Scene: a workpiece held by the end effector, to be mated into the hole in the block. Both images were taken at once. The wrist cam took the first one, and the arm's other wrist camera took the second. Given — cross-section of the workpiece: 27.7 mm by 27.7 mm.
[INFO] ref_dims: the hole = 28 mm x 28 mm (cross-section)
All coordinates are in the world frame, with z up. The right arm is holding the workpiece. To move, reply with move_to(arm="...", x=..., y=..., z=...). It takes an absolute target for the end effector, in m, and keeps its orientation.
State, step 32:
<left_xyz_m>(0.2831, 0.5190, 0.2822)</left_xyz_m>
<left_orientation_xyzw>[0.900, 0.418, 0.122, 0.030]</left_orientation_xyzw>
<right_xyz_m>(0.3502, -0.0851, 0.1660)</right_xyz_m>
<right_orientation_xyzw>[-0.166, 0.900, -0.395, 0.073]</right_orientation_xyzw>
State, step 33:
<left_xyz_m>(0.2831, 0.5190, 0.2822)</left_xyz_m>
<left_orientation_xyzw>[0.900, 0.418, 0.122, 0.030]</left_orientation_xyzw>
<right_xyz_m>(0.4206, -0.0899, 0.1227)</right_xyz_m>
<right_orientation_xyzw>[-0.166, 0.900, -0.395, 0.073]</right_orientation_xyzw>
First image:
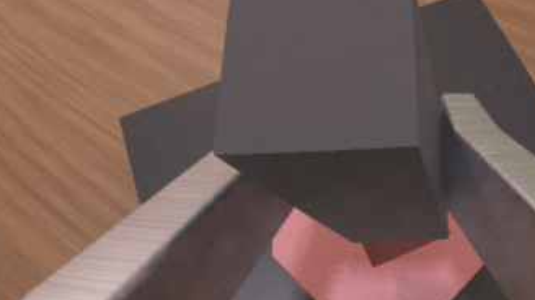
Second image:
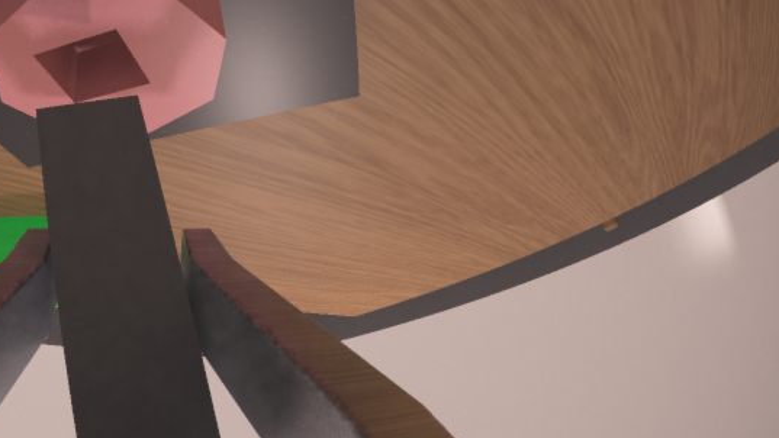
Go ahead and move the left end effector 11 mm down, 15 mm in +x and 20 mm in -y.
move_to(arm="left", x=0.2981, y=0.4990, z=0.2712)
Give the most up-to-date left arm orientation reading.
[0.900, 0.418, 0.122, 0.030]
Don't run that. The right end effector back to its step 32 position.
move_to(arm="right", x=0.3502, y=-0.0851, z=0.1660)
